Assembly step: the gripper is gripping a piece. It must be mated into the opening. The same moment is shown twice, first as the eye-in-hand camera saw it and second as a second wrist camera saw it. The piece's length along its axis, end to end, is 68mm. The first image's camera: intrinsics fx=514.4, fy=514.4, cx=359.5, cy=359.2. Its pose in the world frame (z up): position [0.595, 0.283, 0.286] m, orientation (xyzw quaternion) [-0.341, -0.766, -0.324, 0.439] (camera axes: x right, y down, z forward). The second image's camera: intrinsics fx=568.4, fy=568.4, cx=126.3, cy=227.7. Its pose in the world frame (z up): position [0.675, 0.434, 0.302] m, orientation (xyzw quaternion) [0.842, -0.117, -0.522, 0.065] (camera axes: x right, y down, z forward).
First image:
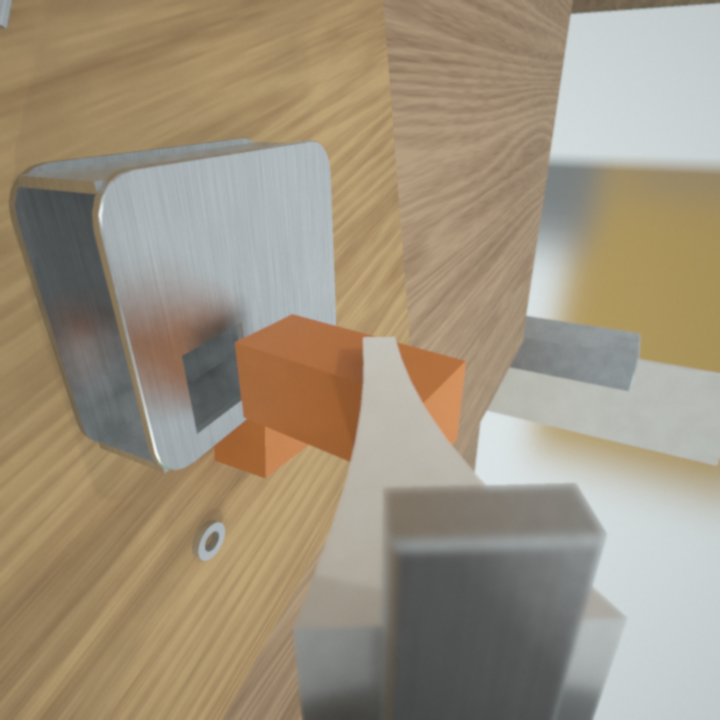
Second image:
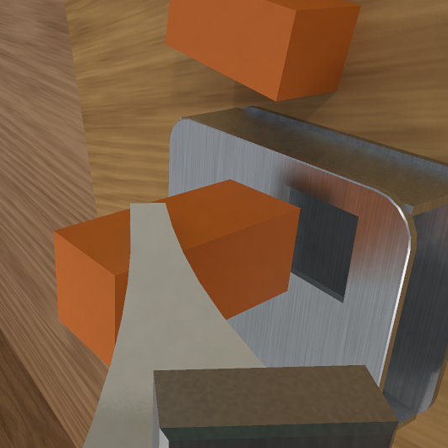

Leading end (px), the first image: [268, 364]
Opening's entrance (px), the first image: [220, 376]
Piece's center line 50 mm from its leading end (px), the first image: [389, 405]
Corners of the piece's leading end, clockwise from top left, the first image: [234, 342], [292, 313], [296, 382], [243, 417]
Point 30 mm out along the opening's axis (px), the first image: [292, 395]
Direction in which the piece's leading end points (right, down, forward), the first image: [-0.84, -0.25, 0.48]
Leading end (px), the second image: [258, 233]
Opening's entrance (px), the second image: [313, 242]
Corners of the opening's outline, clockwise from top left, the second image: [284, 184], [358, 216], [343, 303], [275, 263]
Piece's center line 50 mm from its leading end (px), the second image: [137, 279]
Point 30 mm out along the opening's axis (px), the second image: [240, 267]
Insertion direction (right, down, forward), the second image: [0.86, -0.23, 0.45]
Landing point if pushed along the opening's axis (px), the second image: [281, 226]
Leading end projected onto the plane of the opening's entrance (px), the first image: [245, 358]
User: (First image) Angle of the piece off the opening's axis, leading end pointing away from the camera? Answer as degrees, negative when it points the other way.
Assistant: 4
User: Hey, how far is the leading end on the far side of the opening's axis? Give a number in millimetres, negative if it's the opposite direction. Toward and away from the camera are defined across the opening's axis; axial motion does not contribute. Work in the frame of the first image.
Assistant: 11
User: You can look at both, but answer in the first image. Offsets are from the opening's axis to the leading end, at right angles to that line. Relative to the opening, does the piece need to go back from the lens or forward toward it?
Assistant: Forward toward the lens, 11 mm.
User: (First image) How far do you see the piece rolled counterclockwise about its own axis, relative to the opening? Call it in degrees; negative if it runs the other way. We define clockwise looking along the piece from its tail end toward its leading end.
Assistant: -1
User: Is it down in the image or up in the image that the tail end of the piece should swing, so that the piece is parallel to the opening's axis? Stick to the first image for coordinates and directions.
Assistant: Up
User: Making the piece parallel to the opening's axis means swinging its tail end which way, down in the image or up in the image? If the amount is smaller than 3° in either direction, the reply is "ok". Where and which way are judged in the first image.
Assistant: Up
